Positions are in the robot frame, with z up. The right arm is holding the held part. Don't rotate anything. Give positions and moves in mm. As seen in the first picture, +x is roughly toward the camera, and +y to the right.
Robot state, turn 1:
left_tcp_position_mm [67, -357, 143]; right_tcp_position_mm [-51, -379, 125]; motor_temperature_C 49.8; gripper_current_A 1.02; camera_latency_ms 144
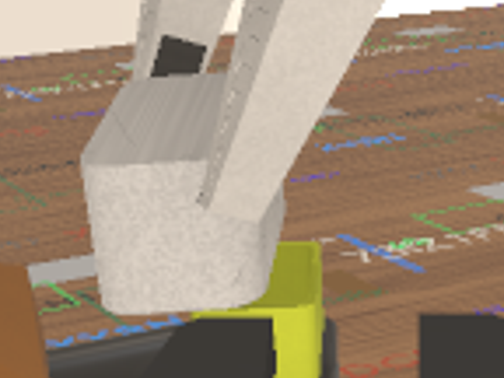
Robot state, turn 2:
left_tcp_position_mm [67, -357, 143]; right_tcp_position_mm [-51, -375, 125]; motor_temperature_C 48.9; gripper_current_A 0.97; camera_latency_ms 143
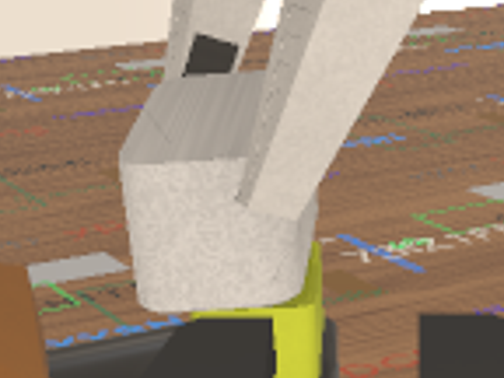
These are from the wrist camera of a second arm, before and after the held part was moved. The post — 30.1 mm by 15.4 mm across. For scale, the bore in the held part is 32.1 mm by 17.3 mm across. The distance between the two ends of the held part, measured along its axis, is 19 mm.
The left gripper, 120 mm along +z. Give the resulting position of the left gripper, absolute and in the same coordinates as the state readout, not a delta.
[67, -357, 263]

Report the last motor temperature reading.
48.9 C

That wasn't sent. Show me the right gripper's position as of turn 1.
[-51, -379, 125]
